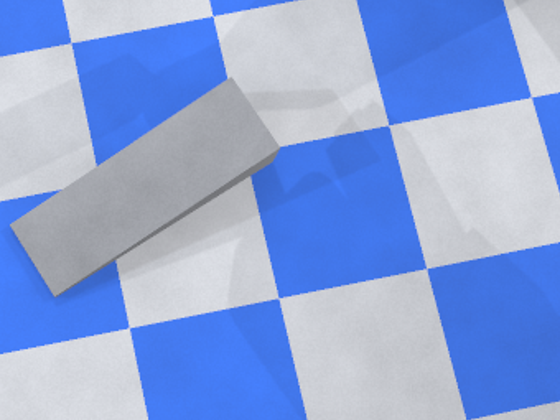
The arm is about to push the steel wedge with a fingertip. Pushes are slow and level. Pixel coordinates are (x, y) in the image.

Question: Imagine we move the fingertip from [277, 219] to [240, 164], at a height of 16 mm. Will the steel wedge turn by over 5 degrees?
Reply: Yes.
